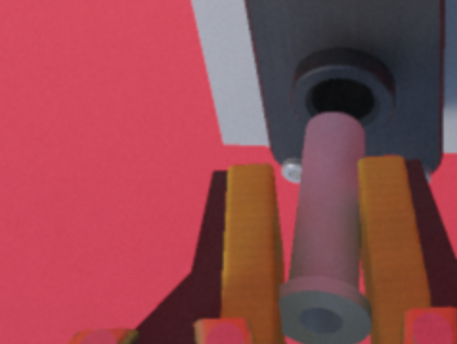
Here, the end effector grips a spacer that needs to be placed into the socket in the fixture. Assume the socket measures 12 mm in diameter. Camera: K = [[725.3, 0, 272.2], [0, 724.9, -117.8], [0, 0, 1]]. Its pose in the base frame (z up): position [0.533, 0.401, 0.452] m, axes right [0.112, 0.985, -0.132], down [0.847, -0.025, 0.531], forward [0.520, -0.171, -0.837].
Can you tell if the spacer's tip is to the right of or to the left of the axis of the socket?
left
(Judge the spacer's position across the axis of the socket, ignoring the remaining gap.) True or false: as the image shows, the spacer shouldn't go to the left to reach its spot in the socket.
True
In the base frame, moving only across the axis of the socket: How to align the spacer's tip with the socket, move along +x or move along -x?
+x
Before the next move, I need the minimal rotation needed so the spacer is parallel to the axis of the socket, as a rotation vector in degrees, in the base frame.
[0, 3, 0]
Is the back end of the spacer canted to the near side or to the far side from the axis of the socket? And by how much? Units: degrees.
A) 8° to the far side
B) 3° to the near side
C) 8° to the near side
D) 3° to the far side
B
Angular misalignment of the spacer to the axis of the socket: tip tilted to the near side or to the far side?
far side
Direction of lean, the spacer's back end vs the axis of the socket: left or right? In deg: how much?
0°
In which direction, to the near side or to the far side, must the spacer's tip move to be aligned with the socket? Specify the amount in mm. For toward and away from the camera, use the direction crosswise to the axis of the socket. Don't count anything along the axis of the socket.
2.2 mm to the far side
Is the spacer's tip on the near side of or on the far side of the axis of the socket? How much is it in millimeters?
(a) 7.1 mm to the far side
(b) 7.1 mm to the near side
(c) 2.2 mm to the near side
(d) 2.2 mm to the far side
c
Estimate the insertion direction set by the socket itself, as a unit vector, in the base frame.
[0.00, 0.00, -1.00]
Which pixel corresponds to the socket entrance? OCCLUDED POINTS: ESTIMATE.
(342, 104)
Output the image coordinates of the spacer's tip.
(335, 133)
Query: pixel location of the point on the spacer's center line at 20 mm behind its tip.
(327, 237)
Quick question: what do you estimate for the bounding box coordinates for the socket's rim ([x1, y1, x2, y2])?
[310, 82, 374, 126]
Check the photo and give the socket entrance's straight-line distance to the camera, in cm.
14.2 cm
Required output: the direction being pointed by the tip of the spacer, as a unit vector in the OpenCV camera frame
[0.13, -0.49, 0.86]
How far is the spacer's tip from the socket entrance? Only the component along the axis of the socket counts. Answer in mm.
8.4 mm
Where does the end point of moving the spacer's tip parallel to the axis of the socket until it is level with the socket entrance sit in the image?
(337, 96)
